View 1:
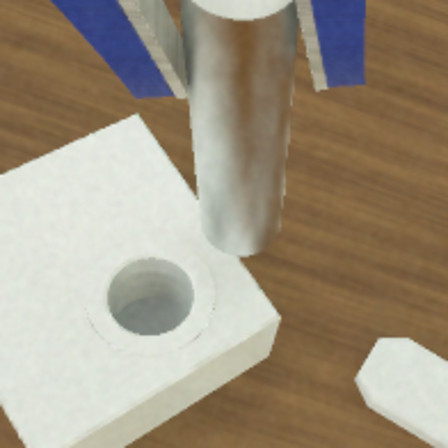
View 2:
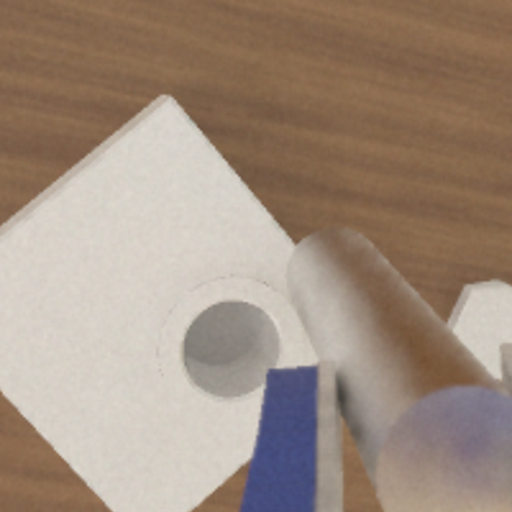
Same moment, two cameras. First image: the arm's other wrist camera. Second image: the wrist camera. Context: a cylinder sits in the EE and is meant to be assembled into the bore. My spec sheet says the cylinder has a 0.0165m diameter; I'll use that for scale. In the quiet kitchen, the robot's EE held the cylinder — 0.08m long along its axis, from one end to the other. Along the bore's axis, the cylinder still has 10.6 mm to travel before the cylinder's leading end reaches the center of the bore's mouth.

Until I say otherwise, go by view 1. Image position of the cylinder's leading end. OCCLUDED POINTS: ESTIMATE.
(241, 219)
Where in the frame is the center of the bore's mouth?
(151, 294)
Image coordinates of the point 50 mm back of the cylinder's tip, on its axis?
(240, 89)
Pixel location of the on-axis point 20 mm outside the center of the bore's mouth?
(150, 254)
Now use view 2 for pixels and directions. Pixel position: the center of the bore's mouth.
(232, 350)
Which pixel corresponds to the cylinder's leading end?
(334, 275)
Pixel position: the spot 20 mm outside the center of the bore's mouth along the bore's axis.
(248, 382)
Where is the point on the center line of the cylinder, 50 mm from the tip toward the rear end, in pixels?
(396, 370)
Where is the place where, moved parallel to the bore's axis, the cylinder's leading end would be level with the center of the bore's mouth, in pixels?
(321, 264)
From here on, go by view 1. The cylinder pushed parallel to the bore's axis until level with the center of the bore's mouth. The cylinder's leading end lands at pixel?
(237, 241)
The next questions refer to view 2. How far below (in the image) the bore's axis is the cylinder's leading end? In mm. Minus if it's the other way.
-15
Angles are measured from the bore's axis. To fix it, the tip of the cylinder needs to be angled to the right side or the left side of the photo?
It needs to be angled to the left side.
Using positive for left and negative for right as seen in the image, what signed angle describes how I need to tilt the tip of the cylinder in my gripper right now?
4.1°
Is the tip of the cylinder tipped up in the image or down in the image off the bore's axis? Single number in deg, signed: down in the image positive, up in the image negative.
-2.7
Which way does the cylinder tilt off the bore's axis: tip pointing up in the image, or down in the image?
up
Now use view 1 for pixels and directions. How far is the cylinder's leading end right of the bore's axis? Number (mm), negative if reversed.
17
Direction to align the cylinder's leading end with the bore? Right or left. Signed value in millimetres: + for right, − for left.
-17
